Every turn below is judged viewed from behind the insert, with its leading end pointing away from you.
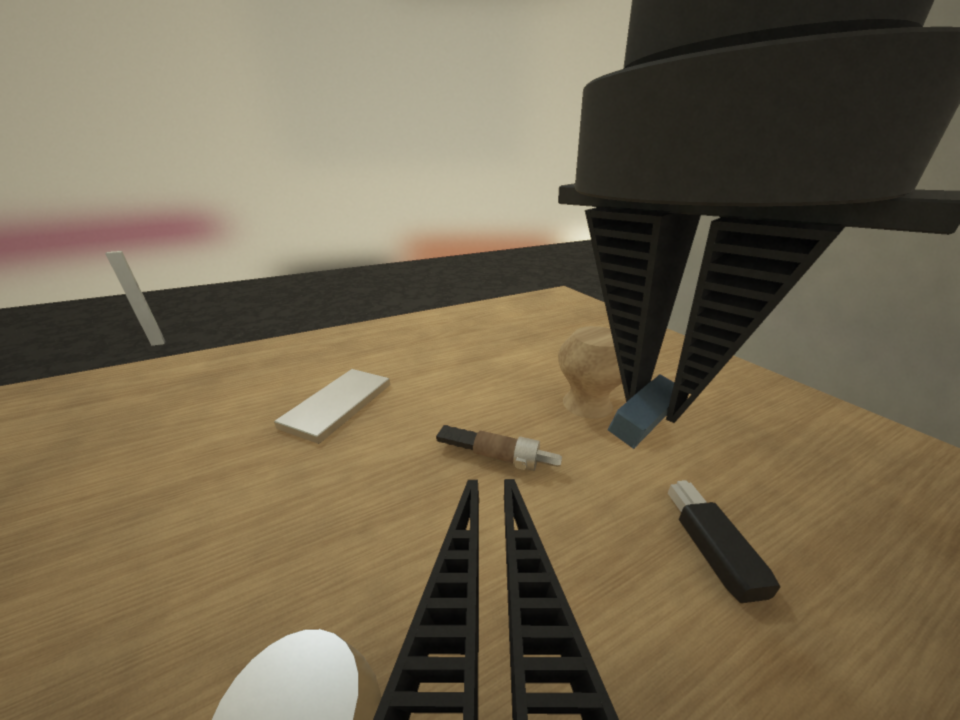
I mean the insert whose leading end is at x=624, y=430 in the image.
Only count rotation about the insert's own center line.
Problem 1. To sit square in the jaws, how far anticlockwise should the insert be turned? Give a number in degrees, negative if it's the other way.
-12
